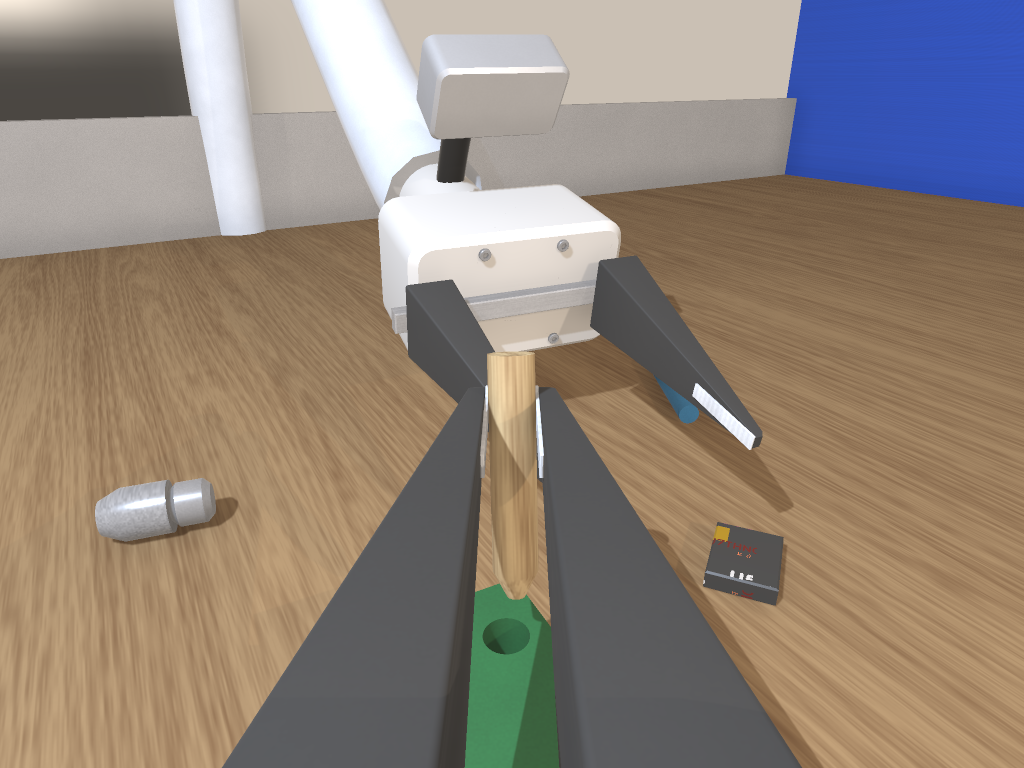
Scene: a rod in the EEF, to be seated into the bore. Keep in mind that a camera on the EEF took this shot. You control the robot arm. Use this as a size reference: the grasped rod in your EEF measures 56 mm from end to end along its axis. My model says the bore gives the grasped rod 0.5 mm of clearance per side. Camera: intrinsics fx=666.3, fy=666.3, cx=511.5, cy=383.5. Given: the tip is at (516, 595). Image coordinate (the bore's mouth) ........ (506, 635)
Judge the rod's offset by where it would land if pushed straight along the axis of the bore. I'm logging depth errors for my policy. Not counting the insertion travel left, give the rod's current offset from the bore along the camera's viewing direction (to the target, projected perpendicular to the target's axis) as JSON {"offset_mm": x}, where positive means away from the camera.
{"offset_mm": -1.0}
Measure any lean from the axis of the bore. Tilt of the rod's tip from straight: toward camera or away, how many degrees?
Toward, 17°
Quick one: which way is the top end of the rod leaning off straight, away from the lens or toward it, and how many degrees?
Away from the lens, 17°
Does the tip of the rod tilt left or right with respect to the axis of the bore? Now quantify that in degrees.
right, 1 degree
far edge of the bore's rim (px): (506, 618)
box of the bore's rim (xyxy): [482, 618, 529, 654]
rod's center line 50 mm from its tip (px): (511, 381)
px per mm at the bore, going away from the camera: 3.2
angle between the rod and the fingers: 107 degrees
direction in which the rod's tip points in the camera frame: [0.02, 0.99, 0.15]
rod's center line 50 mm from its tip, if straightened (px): (515, 401)
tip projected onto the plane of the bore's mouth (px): (516, 638)
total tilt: 17 degrees
